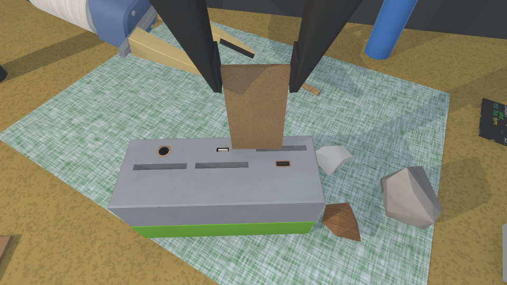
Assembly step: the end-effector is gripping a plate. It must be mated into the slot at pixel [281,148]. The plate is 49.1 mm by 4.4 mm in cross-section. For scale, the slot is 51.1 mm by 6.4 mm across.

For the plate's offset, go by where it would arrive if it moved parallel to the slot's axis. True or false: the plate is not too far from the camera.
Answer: True
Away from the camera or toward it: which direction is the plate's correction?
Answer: Away from the camera.
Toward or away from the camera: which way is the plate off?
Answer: Toward the camera
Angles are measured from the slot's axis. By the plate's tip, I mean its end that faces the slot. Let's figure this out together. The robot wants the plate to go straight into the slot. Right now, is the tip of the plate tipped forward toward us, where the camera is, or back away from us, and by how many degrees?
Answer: Forward toward us, 2.1 degrees.
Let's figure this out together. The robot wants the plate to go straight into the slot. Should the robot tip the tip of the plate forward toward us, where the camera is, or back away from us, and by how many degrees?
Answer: Back away from us, 2.1 degrees.
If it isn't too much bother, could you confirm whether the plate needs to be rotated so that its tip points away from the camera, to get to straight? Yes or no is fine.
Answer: Yes
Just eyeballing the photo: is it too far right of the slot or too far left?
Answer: It's too far left.
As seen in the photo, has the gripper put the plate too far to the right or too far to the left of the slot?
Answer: It has put it too far to the left.
